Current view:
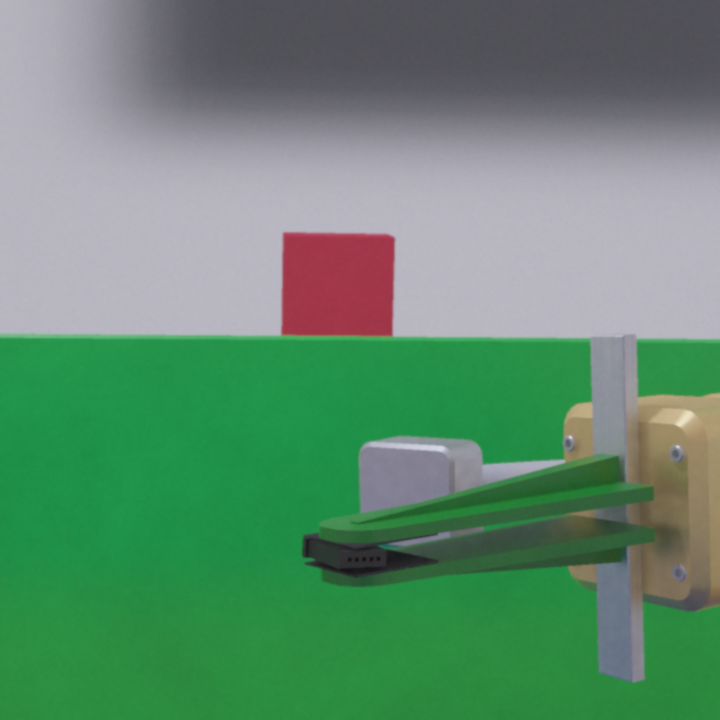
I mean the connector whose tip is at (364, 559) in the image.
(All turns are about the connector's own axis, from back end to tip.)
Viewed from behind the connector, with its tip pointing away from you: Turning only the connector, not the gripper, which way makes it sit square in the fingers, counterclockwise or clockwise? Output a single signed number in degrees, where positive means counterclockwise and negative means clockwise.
-5

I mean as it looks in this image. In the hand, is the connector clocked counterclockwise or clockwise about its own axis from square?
Clockwise
